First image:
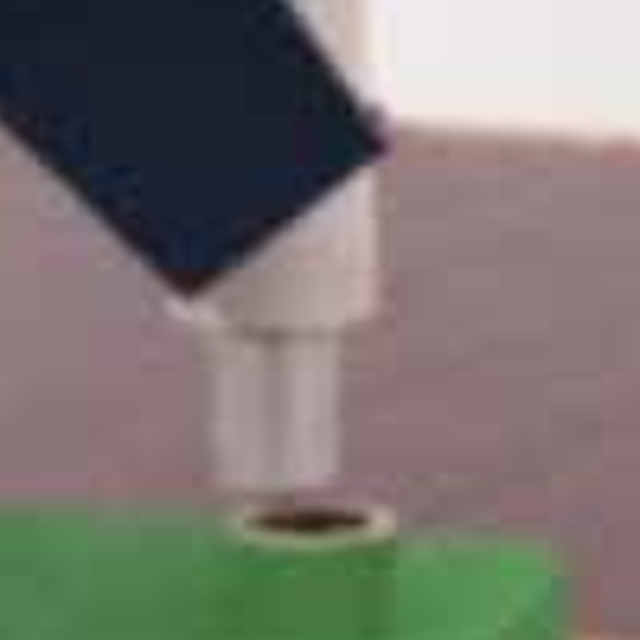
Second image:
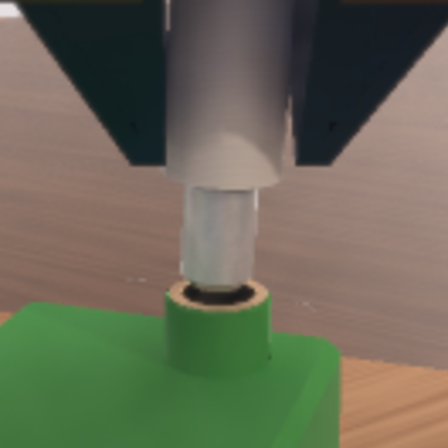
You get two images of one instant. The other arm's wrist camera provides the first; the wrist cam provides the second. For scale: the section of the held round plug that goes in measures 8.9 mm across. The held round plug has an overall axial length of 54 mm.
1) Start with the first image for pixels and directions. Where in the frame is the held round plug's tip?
(278, 492)
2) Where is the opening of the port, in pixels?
(310, 522)
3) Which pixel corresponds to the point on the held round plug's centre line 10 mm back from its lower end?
(274, 361)
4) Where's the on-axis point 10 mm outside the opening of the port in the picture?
(309, 389)
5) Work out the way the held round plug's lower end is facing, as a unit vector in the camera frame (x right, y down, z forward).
[-0.01, 0.96, 0.26]
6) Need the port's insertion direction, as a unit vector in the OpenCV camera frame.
[-0.02, 0.98, 0.22]
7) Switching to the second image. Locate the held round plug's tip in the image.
(216, 282)
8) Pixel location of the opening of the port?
(218, 292)
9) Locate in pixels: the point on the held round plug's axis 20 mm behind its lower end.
(224, 124)
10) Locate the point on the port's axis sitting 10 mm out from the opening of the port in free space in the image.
(218, 215)
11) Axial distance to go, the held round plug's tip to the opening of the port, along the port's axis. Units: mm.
2.2 mm
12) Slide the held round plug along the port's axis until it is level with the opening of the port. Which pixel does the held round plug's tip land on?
(215, 299)
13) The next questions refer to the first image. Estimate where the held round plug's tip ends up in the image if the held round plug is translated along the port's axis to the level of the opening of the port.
(278, 521)
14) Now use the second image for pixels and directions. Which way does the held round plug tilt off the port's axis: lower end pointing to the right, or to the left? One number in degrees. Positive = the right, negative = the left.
-3
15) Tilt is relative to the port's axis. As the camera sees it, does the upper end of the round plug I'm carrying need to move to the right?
No
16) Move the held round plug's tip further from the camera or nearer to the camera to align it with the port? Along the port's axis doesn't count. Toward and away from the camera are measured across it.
further
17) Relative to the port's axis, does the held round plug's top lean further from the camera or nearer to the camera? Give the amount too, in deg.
1° nearer
